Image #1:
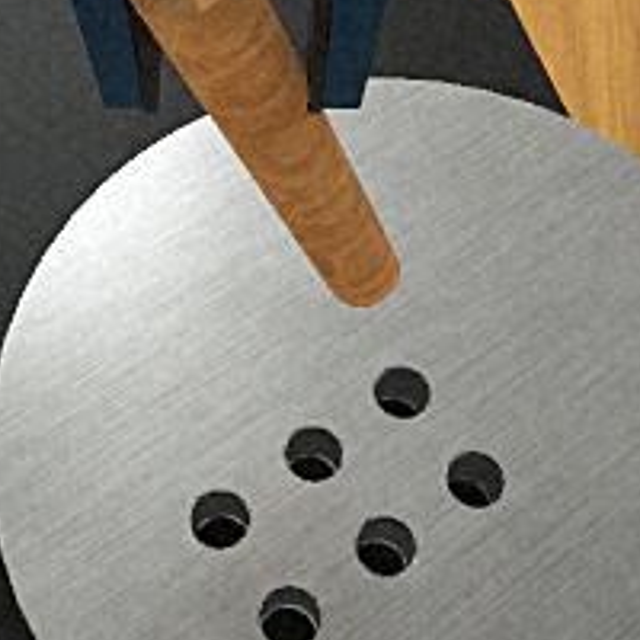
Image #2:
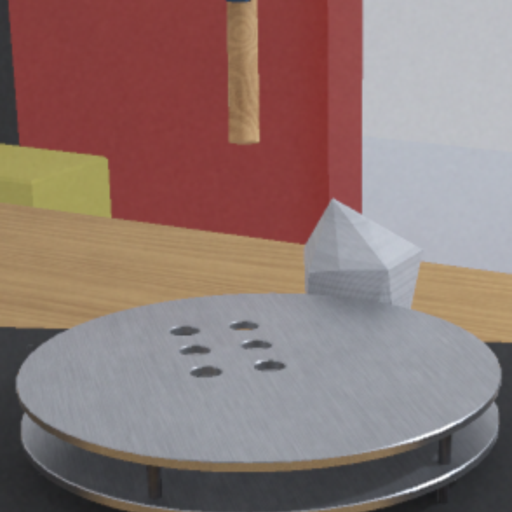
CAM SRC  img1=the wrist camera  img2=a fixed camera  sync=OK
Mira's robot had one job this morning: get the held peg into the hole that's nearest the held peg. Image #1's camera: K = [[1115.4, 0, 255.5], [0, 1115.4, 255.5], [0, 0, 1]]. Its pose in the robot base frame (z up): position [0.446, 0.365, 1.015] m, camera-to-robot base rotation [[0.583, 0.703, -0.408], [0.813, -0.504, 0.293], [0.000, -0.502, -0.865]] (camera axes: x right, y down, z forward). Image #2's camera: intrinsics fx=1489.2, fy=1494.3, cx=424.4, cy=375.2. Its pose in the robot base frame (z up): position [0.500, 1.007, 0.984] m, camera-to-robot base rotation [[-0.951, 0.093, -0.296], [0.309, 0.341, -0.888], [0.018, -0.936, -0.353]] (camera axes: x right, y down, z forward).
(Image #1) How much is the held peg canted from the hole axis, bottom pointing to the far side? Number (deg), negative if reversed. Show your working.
Bottom at [363, 272]
50 mm back along its center line: [274, 122]
If it were straight, that would be at [397, 67]
The difference has a component of 57.0 px to the near side
At about 6.62 px/mm, that's 57.0 / 6.62 = 8.6 mm
Its rear end leans asin(8.6 / 50) = 10° that way, so its bottom points to the far side
So: 10

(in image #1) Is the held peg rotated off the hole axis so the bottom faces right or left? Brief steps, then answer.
Bottom at [363, 272]
50 mm back along its center line: [274, 122]
If it were straight, that would be at [397, 67]
The difference has a component of 113.1 px left
At about 8.36 px/mm, that's 113.1 / 8.36 = 13.5 mm
Its rear end leans asin(13.5 / 50) = 16° that way, so its bottom points right
So: Right

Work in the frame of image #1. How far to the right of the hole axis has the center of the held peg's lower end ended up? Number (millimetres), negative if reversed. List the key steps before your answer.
Bottom at [363, 272], hole at [314, 452]
Gap along the axis ≈ 86.0 mm
Pushed straight in, it lands at [331, 459]
Its miss has a component of 18.2 px right
Scale that way ≈ 4.45 px/mm
Offset = 18.2 / 4.45 = 4.1 mm
So: 4.1

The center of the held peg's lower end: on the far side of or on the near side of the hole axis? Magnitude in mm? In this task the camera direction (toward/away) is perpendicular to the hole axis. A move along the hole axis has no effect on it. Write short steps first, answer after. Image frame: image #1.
Image #1: bottom at [363, 272], hole at [314, 452]
Image #2: bottom at [244, 142], hole at [256, 344]
Let g be the gap along the axis, d the offset away from image #1's camera, and s the offset to the right in image #1
s ≈ 4.1 mm
In image #1 it looks 29.1 mm out along the axis: 0.35 g + 0.94 d - 0.02 s = 29.1
In image #2 it looks 80.1 mm out along the axis: 0.94 g - 0.19 d - 0.28 s = 80.1
Solving: g = 86.2 mm, d = -1.1 mm
So: 1.1 mm to the near side
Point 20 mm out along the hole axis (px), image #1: [318, 419]
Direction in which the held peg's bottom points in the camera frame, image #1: [0.30, 0.37, 0.88]
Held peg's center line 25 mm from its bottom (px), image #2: [243, 78]
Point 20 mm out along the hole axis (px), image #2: [255, 299]
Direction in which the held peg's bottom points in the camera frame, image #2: [0.01, 1.00, 0.04]
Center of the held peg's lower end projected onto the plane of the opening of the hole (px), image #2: [249, 347]
